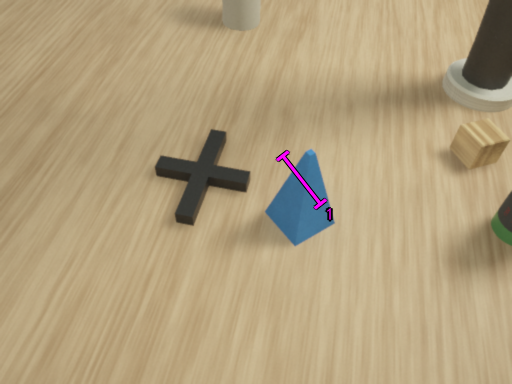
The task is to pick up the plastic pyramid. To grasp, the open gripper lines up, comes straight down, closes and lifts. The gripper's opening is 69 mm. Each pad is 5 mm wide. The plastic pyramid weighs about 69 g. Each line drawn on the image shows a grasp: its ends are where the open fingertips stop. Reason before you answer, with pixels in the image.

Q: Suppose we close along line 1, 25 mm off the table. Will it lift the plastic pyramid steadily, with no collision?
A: Open fingertips: (282, 155) and (320, 203)
Way in: a finger hits the plastic pyramid at (322, 186).
Answer: No
